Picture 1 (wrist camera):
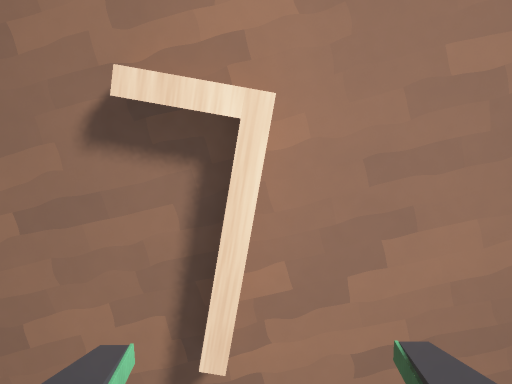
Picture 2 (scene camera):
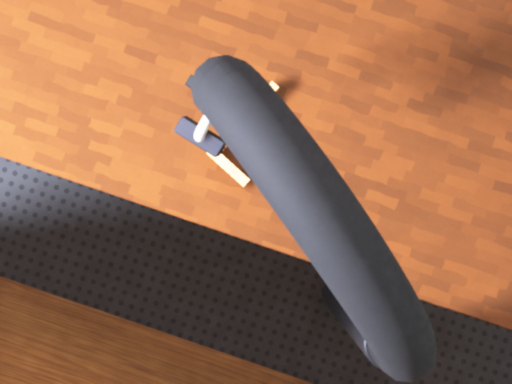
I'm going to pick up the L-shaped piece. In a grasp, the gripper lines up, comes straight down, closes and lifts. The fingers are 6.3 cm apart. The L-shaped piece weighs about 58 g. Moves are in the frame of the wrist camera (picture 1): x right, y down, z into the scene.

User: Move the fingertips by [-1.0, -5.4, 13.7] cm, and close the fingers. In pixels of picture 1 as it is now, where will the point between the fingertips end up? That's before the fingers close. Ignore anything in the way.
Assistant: [240, 165]

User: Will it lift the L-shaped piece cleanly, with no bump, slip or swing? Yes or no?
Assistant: Yes

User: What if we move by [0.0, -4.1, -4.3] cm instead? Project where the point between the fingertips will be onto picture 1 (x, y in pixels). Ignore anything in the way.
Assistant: [268, 175]

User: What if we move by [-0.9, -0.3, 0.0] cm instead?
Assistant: [227, 340]
